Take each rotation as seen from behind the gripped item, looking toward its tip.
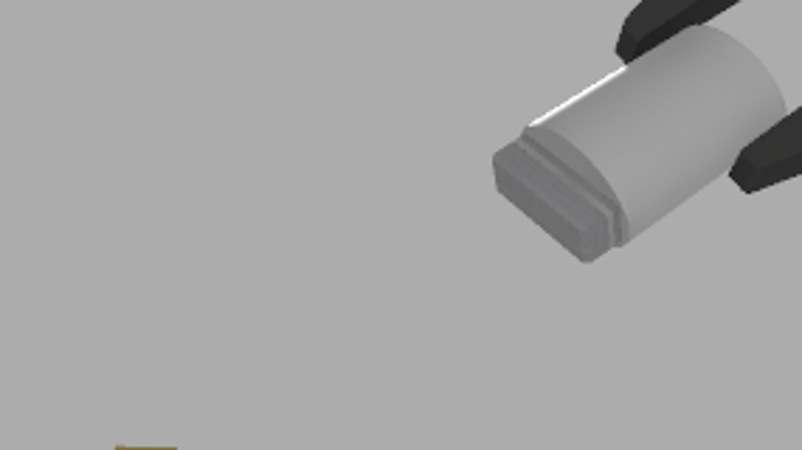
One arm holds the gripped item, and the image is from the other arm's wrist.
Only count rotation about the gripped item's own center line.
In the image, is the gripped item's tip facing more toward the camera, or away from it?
toward

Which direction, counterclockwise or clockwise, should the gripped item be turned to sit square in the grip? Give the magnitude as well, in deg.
20.3° counterclockwise

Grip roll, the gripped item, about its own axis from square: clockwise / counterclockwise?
clockwise
